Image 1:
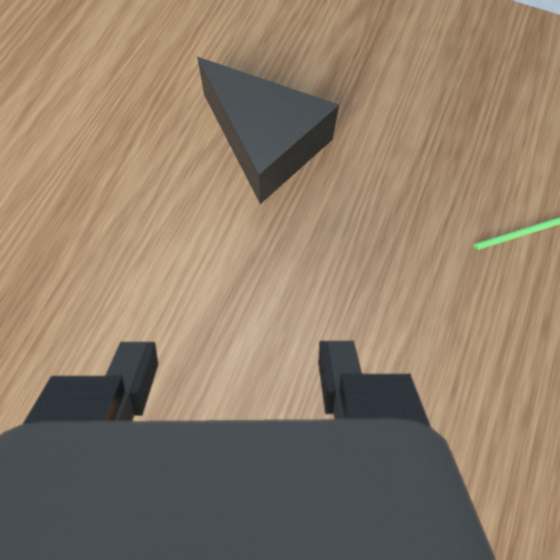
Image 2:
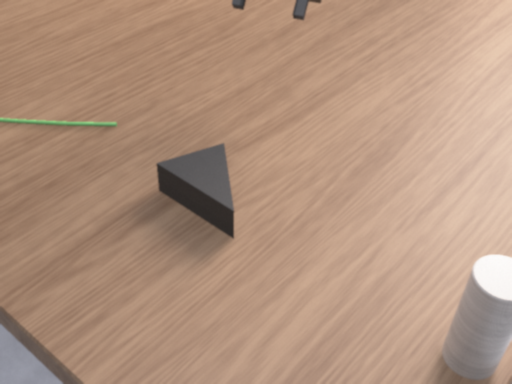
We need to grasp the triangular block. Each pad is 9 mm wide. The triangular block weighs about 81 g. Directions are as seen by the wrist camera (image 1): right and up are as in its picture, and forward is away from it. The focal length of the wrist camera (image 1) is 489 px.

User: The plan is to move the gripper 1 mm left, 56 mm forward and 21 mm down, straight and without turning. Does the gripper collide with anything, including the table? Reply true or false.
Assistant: false

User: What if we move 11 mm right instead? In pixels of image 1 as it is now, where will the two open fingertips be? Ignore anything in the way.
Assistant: [192, 352] and [353, 351]

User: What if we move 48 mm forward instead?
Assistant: [187, 335] and [309, 334]
